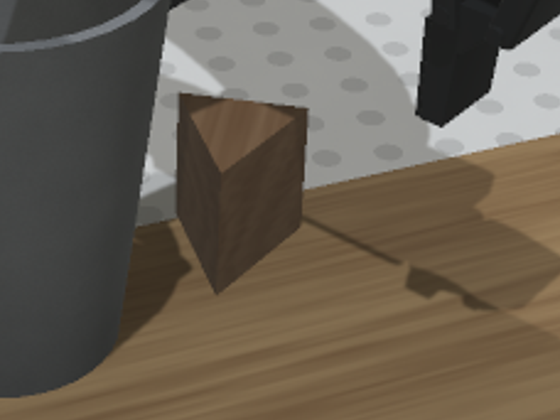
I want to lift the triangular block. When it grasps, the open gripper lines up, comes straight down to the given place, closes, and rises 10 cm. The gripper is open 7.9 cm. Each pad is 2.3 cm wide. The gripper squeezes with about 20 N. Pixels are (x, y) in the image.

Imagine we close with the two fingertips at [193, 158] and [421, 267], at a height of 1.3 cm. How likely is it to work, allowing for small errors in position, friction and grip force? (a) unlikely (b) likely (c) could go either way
c
